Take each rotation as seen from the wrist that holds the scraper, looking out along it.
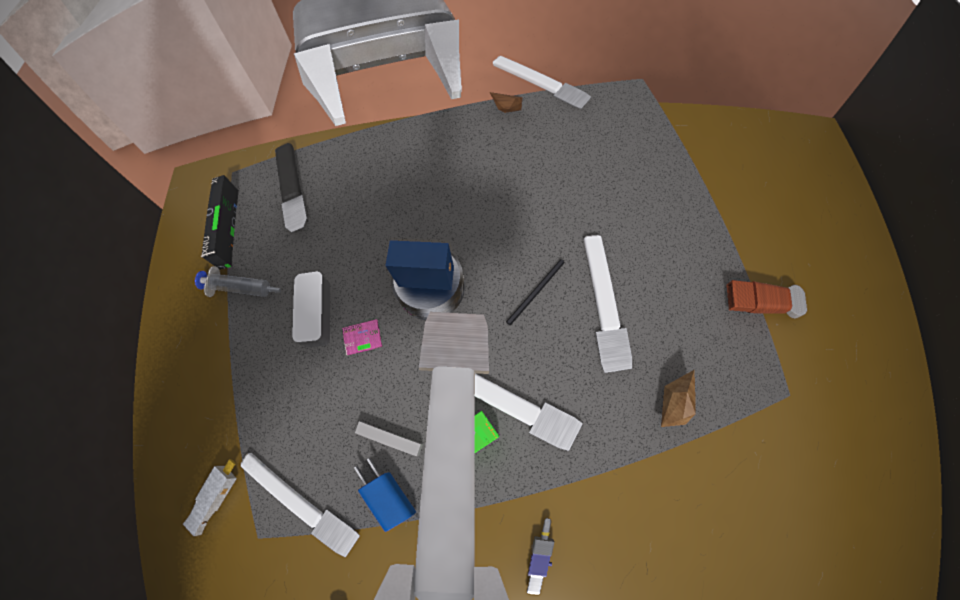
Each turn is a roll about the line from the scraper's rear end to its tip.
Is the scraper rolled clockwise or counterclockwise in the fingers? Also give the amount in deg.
clockwise, 5°
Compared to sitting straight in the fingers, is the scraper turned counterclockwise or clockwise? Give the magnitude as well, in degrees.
clockwise, 5°
